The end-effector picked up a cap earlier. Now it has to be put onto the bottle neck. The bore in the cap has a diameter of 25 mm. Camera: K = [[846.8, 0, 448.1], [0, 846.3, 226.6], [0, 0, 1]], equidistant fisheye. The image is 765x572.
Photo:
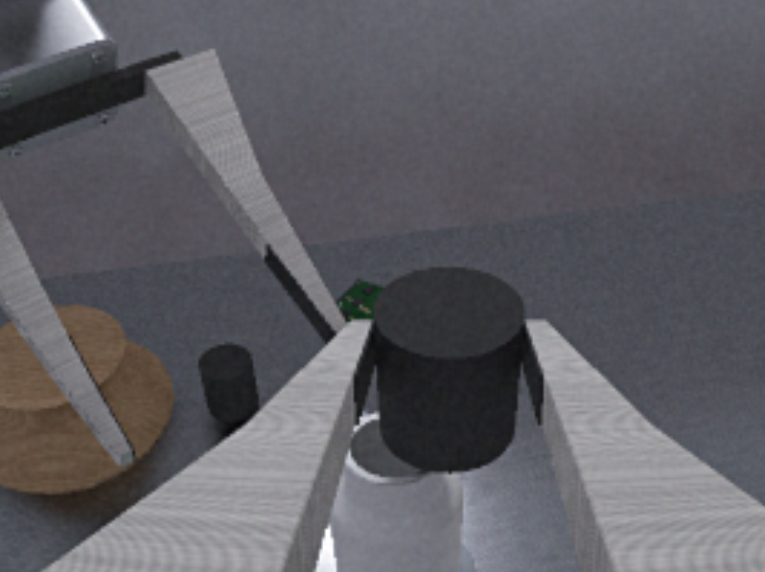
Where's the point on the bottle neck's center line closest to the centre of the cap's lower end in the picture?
(391, 425)

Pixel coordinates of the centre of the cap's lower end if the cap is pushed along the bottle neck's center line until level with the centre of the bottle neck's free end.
(447, 444)

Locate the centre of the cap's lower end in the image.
(447, 424)

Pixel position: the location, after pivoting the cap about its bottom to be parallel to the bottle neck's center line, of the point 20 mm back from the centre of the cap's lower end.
(448, 353)

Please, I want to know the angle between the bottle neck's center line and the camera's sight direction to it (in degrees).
44

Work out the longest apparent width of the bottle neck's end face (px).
100

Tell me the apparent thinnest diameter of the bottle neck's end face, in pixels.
72

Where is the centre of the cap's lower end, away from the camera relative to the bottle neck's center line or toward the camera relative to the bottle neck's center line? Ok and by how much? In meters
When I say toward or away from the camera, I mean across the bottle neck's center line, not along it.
0.0002 m away

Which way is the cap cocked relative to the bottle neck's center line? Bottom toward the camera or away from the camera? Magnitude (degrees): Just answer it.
0 deg

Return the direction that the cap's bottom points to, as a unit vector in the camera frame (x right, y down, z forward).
[-0.01, 0.85, 0.52]

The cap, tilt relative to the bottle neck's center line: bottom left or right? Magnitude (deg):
0 deg

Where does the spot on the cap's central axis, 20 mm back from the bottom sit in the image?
(448, 353)

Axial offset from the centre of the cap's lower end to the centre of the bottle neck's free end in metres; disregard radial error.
0.0064 m

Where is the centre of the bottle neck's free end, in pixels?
(392, 445)
